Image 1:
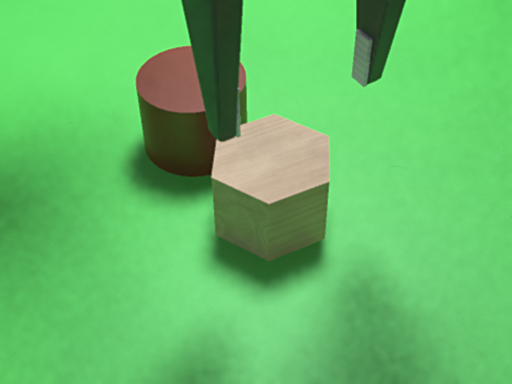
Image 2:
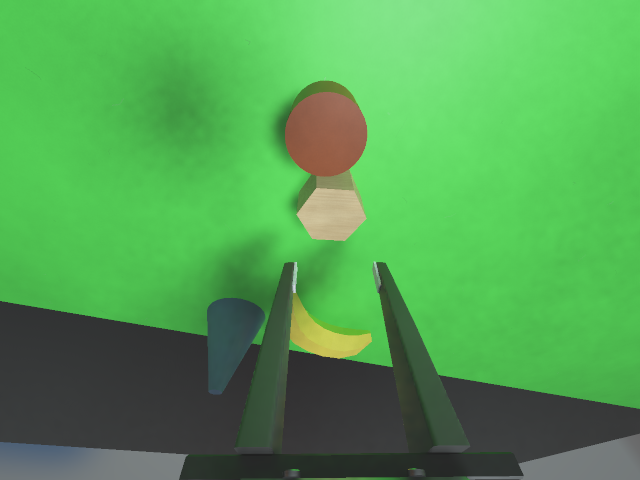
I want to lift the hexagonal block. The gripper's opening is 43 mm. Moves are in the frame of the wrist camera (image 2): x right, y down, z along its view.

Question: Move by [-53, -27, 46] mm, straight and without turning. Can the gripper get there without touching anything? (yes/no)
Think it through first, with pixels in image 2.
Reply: Path of the gripper's tip: [334, 265] to [260, 223]
Height above the table: 58 mm to 5 mm
After 43 mm, a finger hits the hexagonal block at [320, 235].
Answer: no

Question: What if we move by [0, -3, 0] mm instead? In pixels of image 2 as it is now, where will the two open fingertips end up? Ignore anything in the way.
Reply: [297, 260] and [372, 260]

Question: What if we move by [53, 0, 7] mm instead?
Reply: [387, 264] and [459, 264]
